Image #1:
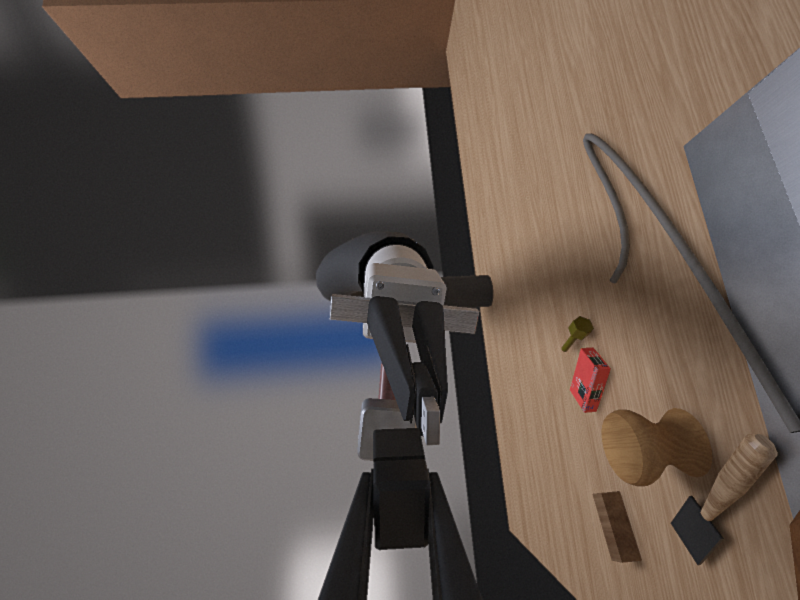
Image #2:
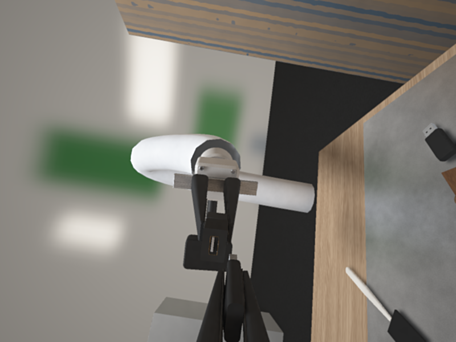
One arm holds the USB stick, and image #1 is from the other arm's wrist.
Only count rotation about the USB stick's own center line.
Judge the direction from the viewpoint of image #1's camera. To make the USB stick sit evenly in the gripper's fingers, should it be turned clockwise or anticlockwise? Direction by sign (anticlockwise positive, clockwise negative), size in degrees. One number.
-6.9
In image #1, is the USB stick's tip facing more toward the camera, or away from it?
toward
